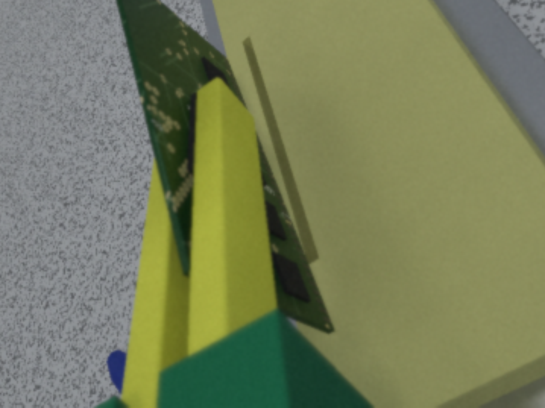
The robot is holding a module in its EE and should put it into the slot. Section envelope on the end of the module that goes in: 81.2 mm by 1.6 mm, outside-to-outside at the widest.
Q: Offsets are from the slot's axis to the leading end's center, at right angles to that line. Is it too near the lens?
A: Yes

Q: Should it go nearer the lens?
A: No

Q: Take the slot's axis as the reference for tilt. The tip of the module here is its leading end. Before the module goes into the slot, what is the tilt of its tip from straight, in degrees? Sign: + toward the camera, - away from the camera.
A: -12°

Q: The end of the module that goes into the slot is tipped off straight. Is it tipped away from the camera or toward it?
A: away

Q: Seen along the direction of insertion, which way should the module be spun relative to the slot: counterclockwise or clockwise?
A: It should be spun clockwise.

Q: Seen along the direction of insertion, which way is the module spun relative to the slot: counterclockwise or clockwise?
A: It's spun counterclockwise.

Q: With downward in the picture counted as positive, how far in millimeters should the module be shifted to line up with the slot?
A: -10.1 mm

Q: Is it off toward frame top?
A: No

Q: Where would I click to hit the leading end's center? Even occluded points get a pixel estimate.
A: (269, 173)

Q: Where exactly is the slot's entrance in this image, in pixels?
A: (273, 130)

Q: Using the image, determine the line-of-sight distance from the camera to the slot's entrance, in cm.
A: 18.4 cm

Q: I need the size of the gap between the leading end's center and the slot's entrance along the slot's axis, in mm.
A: 8.2

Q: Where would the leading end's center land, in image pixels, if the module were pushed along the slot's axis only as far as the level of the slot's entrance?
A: (290, 184)

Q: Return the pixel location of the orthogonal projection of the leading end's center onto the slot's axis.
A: (254, 118)

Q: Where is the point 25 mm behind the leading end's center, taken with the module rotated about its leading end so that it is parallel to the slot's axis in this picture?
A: (199, 132)
